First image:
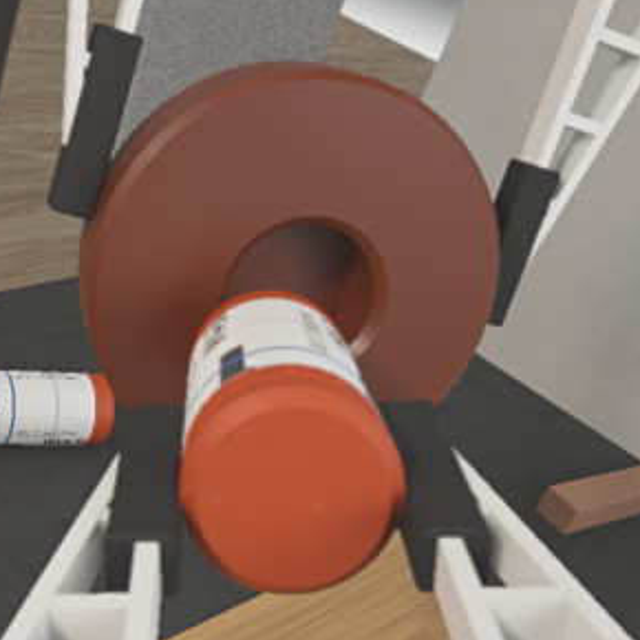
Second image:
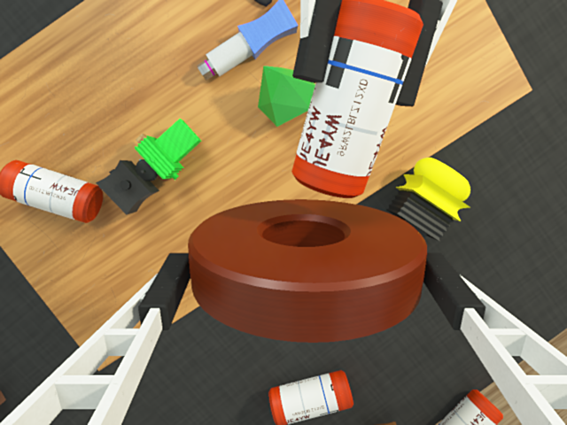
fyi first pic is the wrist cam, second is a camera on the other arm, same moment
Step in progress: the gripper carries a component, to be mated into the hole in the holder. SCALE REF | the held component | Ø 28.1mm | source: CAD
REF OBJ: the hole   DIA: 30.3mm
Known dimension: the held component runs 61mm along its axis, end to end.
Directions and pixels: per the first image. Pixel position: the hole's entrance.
(305, 302)
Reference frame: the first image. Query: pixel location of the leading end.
(268, 363)
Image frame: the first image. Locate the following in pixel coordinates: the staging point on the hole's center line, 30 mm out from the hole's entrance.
(360, 359)
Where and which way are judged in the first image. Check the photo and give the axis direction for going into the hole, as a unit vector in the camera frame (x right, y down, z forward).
[-0.23, -0.36, 0.90]
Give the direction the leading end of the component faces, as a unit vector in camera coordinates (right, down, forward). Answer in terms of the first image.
[0.00, -0.25, 0.97]
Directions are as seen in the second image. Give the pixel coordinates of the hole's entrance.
(303, 228)
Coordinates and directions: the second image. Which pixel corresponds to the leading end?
(326, 185)
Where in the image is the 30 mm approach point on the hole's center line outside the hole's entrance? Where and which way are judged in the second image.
(305, 146)
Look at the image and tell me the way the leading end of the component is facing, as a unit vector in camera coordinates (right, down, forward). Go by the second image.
[-0.25, 0.89, 0.37]
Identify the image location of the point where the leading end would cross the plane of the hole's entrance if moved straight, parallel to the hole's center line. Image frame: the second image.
(324, 220)
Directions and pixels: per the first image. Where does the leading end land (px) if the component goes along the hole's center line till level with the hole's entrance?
(248, 337)
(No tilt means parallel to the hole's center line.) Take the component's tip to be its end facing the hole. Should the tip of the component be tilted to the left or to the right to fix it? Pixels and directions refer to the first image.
The tip should be tilted to the left.
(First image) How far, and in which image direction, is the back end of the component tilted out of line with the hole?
13° to the left
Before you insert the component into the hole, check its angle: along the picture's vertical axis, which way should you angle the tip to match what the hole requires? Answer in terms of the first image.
Up
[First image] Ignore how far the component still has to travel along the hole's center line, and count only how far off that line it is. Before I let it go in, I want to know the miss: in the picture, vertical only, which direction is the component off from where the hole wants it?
Down
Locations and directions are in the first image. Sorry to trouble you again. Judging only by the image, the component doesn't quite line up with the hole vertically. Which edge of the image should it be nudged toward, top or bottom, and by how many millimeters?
Top, 6.3 mm
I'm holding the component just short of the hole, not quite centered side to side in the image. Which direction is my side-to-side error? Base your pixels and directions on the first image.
Leftward.
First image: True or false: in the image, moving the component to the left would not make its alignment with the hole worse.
False
